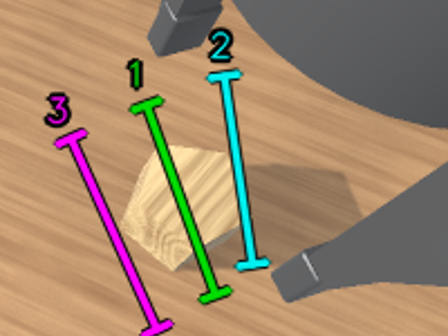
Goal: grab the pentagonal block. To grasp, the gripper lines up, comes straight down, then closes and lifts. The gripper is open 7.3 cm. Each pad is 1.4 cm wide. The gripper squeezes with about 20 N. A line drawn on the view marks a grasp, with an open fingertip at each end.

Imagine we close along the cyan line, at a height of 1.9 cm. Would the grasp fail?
Yes.
